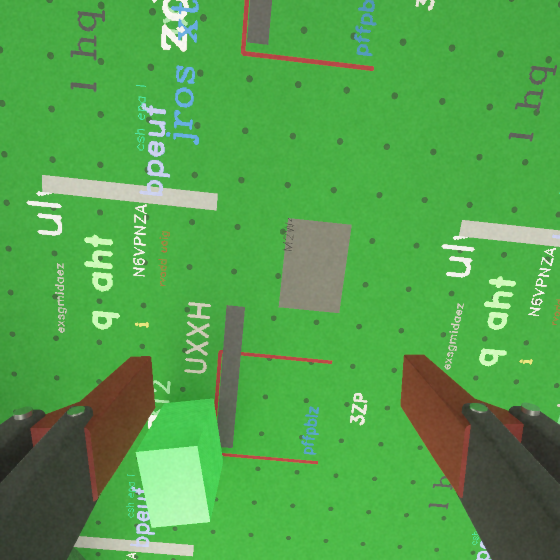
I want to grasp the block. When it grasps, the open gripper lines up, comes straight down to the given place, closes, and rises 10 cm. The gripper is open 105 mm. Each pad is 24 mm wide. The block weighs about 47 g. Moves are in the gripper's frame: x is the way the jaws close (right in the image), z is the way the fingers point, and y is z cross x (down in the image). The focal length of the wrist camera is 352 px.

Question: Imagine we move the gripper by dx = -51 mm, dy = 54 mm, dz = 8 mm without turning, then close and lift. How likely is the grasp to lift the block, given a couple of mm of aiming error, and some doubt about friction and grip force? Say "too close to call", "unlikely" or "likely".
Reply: too close to call

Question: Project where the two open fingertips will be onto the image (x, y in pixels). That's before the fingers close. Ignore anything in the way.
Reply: (58, 480) and (280, 478)

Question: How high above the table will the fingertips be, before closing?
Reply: 44 mm

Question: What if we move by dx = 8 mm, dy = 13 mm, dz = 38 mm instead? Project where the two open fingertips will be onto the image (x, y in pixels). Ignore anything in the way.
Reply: (194, 370) and (390, 368)

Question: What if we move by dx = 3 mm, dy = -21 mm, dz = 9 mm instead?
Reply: (163, 327) and (404, 325)

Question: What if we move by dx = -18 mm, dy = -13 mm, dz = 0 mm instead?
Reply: (108, 353) and (362, 351)

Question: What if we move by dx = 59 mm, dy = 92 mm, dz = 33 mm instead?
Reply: (290, 504) and (476, 502)

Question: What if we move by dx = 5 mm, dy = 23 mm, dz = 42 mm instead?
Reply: (192, 385) and (381, 383)

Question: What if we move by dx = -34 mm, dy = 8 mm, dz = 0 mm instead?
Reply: (73, 401) and (320, 399)

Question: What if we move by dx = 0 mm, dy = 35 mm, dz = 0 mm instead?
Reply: (159, 455) and (396, 453)

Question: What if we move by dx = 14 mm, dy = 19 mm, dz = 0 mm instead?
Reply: (189, 424) and (432, 422)
